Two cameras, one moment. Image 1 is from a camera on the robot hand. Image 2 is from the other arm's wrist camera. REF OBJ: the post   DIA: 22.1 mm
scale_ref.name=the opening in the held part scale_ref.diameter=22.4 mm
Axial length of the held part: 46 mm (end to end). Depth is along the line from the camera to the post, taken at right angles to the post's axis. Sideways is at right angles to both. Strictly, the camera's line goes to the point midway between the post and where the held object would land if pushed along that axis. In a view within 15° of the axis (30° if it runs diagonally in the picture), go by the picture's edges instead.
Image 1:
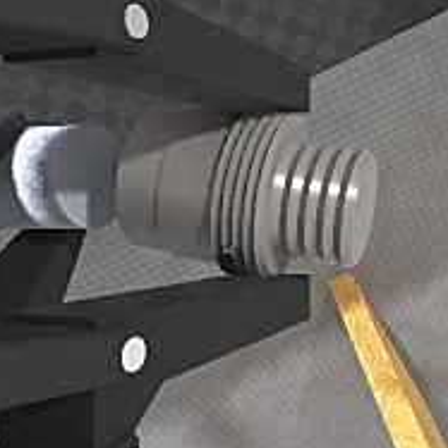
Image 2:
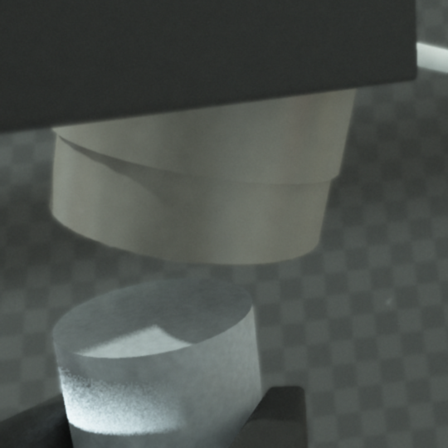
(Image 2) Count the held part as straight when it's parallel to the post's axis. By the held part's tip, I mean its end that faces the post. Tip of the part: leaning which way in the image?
Left
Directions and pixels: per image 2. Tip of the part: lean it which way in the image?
Right
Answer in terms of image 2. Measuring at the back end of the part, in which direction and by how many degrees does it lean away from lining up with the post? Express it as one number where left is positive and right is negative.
-14°
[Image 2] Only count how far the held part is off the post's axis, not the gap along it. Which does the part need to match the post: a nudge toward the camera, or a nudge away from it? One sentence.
It needs a nudge toward the camera.
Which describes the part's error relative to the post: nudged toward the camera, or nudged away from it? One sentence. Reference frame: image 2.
It's nudged away from the camera.
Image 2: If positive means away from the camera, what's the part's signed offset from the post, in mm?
+2.9 mm
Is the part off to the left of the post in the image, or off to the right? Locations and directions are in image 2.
It's off to the right.
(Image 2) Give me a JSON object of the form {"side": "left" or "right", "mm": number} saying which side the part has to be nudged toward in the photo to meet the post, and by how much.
{"side": "left", "mm": 5.4}
